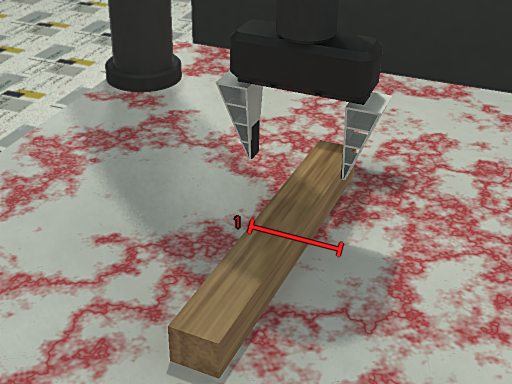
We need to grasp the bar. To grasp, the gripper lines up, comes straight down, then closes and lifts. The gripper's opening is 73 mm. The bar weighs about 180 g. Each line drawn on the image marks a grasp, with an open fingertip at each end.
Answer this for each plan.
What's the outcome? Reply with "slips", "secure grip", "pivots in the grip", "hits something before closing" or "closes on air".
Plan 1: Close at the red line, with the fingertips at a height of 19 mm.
secure grip
